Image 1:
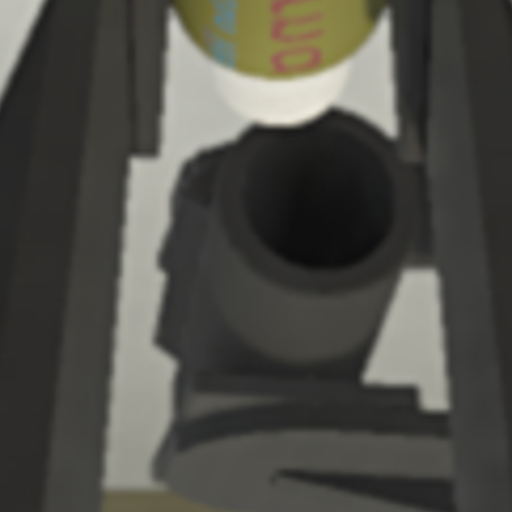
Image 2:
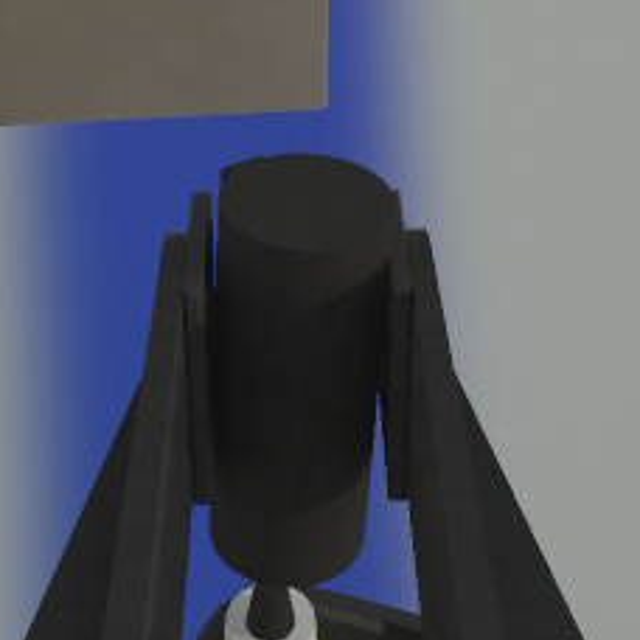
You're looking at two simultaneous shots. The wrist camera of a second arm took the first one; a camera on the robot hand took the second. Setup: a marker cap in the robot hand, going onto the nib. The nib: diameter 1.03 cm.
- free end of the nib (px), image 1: x=279, y=102
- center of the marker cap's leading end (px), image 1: x=319, y=196
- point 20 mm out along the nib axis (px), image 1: x=279, y=224
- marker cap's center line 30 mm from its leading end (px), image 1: x=270, y=364
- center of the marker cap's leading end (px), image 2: x=287, y=530
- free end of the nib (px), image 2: x=270, y=581
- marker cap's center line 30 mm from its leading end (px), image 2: x=302, y=273
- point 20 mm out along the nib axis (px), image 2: x=271, y=448
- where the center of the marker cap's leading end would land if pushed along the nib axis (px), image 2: x=285, y=605
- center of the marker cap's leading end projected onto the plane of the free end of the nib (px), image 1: x=321, y=123

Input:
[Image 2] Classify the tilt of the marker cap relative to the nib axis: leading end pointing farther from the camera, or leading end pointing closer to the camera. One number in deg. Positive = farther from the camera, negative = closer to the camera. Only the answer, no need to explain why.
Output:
-7

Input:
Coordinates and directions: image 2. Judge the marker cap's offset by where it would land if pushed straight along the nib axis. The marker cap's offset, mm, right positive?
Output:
1.6 mm

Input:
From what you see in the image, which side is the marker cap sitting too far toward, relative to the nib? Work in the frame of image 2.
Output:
The right

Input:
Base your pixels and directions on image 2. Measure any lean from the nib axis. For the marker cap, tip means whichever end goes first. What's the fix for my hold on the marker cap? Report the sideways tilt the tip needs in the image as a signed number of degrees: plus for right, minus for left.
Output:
2°

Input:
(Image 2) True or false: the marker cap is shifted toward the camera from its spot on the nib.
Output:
True

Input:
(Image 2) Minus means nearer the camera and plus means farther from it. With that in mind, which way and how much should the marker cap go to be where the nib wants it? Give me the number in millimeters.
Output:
+2.8 mm

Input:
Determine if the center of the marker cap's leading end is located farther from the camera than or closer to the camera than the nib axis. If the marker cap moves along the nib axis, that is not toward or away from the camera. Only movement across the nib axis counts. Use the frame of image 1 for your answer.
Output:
closer

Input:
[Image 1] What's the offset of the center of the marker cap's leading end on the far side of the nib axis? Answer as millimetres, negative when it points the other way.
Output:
-1.5
